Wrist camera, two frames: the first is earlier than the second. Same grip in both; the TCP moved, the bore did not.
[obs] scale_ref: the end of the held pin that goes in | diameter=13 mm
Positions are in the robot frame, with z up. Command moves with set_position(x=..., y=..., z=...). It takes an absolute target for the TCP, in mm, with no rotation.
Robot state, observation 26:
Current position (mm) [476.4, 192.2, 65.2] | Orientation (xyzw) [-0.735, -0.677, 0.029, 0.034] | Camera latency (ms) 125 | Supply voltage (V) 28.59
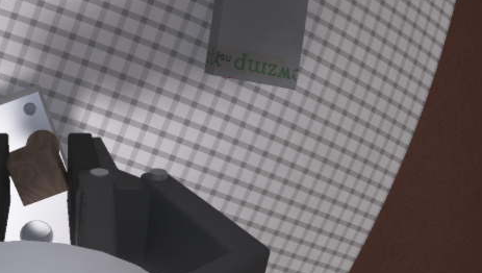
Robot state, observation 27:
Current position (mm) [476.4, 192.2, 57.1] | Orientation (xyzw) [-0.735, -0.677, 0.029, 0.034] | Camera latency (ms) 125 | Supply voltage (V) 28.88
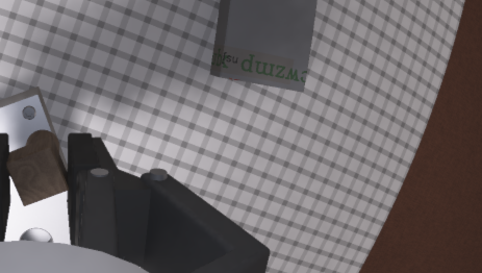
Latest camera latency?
125 ms
